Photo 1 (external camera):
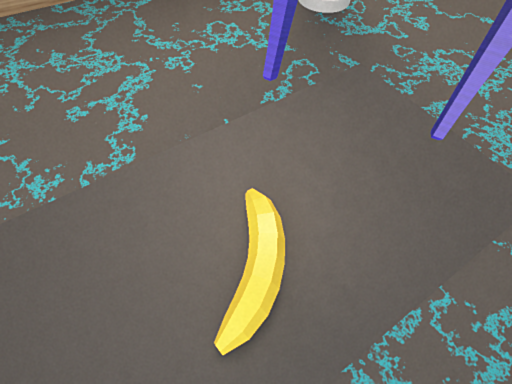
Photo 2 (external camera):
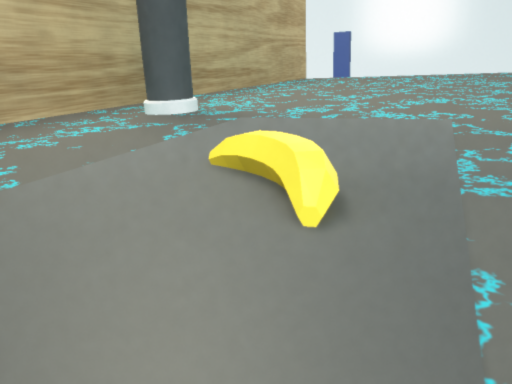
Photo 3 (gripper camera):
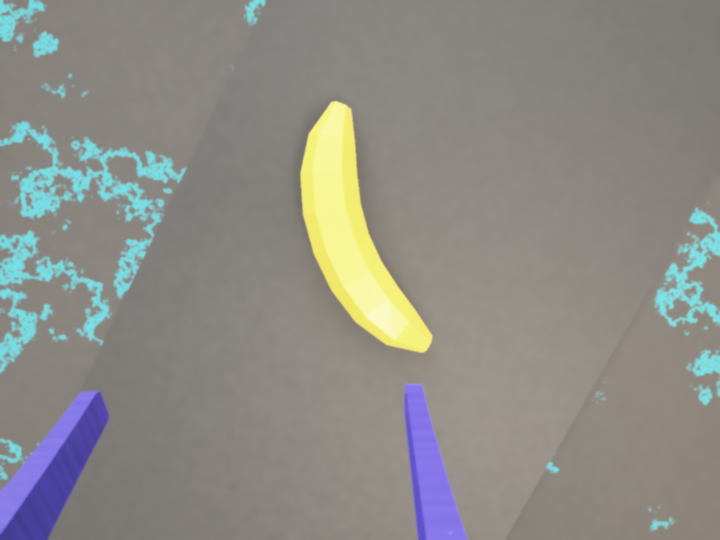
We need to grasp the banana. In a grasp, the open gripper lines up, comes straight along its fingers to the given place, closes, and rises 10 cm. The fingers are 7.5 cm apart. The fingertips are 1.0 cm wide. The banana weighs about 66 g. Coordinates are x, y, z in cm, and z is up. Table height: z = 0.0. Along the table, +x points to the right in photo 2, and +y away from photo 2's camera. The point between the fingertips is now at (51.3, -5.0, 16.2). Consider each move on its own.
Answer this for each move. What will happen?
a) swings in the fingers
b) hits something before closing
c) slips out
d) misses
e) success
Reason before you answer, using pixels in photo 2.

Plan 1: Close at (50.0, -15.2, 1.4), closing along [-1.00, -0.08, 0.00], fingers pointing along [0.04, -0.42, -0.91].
Open fingertips: (214, 197) and (380, 186)
Their height above the table: 1.4 cm
Way in: clear.
The fingers overlap it by 0.9 cm from their tips.
They meet a corner or a slope.
That's too steep for friction to hold.
Answer: c

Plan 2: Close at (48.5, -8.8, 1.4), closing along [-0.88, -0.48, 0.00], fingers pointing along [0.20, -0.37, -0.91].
Open fingertips: (205, 172) and (314, 152)
Their height above the table: 1.4 cm
Way in: clear.
The fingers overlap it by 1.7 cm from their tips.
Width at the pads: 3.0 cm
Once gripped, the pads press on it about 5° from head-on.
Weight: about 66 g
Center of mass: (277, 162)
The pads can hold that.
Answer: e
